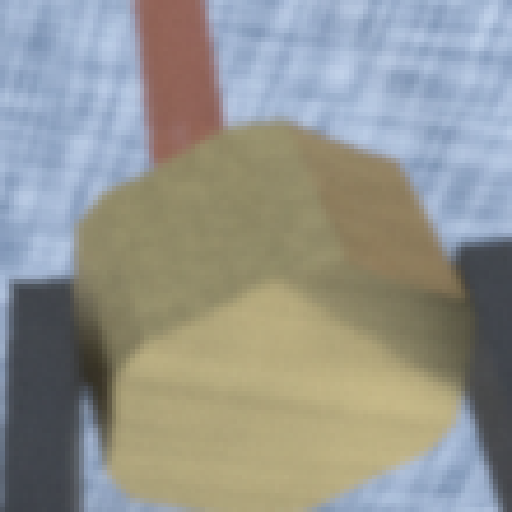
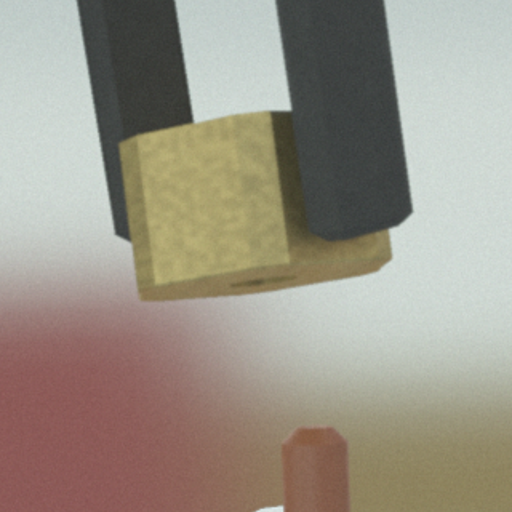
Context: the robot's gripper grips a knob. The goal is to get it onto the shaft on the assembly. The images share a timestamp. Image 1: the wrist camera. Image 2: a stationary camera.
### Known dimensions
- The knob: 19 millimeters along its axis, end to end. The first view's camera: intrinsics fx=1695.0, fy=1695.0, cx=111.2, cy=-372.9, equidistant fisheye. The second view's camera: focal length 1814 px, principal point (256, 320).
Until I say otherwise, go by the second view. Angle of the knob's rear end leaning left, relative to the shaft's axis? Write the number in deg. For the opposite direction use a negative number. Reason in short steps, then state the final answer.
Leading end at (263, 281)
10 mm back along its center line: (253, 204)
If it were straight, that would be at (260, 202)
The difference has a component of 7.8 px left
At about 7.88 px/mm, that's 7.8 / 7.88 = 1.0 mm
Its rear end leans asin(1.0 / 10) = 6° that way, so its leading end points right
Final answer: 6

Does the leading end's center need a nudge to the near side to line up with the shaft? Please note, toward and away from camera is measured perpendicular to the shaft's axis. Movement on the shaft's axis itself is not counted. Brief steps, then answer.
The second view: leading end at (263, 281), shaft at (314, 426)
The first view: leading end at (241, 257), shaft at (191, 164)
Let g be the gap along the axis, d the offset away from the second view's camera, and s the offset to the right in the second view
s ≈ -6.0 mm
In the second view it looks 18.5 mm out along the axis: 1.0 g + 0.09 d = 18.5
In the first view it looks 3.5 mm across the axis (right is positive): 0.72 d - 0.7 s = 3.5
Solving: g = 18.6 mm, d = -1.0 mm
Final answer: no

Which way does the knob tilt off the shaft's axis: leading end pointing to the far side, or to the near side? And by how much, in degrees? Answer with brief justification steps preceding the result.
If it were straight, the knob would be seen about 89° from end-on
It's seen about 95° from end-on
Its rear end leans 95 - 89 = 6° to the far side, so its leading end points to the near side
Final answer: near side, 6°
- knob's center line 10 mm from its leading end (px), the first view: (269, 333)
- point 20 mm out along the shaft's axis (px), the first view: (209, 306)
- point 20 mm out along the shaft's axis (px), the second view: (309, 270)
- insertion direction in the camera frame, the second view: [0.03, 1.00, 0.03]
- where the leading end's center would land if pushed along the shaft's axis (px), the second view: (267, 428)
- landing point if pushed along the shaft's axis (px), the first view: (220, 124)

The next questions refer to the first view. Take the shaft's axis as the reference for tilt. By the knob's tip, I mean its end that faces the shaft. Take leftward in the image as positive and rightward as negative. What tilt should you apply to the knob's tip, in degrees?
-8°

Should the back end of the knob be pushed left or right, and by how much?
Left, 8°
